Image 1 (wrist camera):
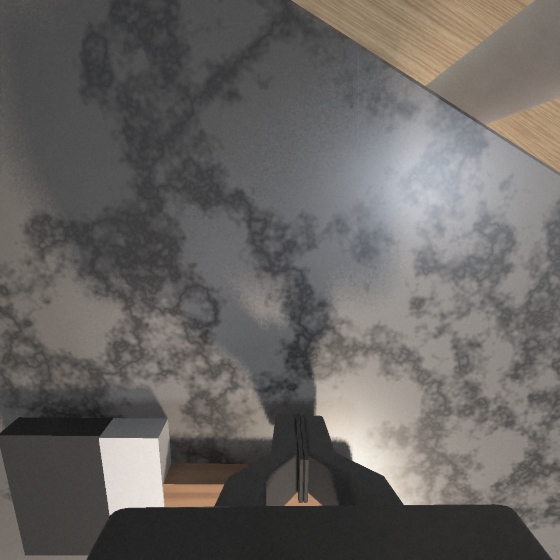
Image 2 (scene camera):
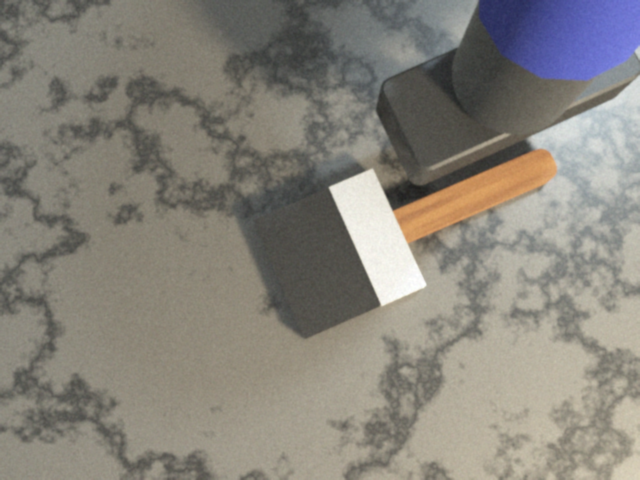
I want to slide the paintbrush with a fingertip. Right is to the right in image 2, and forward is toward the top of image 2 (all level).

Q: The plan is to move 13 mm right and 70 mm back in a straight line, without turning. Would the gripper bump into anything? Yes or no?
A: Yes
